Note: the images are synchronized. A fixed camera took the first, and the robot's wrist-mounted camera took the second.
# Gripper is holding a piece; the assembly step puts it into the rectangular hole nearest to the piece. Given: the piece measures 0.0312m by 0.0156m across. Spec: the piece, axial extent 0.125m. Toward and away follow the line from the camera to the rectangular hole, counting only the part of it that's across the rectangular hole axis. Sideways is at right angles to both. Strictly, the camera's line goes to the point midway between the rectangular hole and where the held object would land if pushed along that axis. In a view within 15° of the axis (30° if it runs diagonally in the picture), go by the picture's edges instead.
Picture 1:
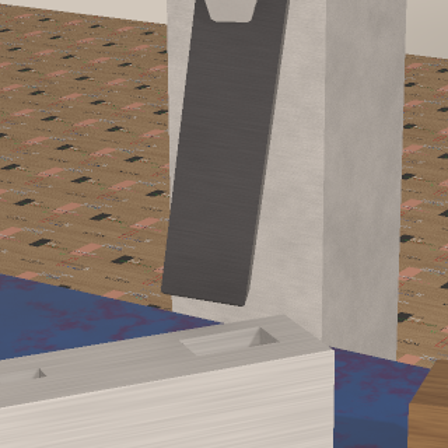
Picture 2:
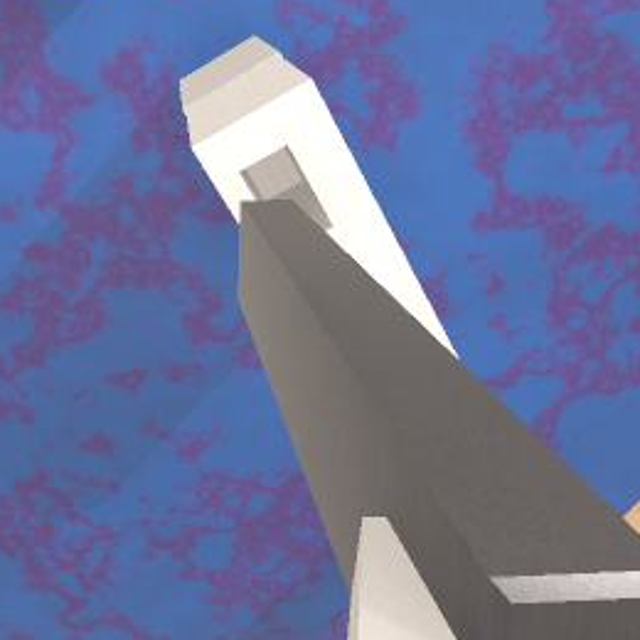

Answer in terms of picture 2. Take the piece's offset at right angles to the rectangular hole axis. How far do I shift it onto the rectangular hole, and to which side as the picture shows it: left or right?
12.7 mm to the right
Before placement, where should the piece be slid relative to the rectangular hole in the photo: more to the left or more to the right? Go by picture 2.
It should be slid more to the right.
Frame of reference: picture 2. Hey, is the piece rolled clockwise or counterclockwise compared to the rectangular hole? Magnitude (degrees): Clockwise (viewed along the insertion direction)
clockwise, 31.2 deg
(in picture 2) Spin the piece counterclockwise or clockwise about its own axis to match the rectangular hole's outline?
counterclockwise
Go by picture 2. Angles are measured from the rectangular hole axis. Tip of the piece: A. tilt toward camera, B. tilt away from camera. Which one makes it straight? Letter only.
A
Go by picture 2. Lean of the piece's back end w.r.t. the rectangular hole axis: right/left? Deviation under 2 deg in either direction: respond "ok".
right
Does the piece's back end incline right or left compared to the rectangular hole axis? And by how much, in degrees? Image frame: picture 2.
right, 5.1 deg
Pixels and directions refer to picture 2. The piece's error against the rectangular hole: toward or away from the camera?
Away
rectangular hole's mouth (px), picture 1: (229, 340)
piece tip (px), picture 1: (205, 293)
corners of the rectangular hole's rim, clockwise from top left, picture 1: (178, 340), (259, 326), (279, 341), (197, 356)
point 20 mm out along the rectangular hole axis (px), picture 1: (228, 289)
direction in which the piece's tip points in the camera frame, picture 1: [-0.13, 0.91, 0.39]
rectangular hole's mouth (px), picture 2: (287, 200)
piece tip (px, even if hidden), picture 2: (263, 248)
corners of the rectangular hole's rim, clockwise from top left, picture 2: (238, 172), (287, 144), (333, 226), (286, 251)
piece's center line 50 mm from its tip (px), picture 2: (311, 325)
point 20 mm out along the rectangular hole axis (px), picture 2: (301, 225)
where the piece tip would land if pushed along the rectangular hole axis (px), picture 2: (256, 228)
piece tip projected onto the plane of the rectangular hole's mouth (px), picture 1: (205, 330)
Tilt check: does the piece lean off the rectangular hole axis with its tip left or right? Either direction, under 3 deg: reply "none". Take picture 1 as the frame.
left
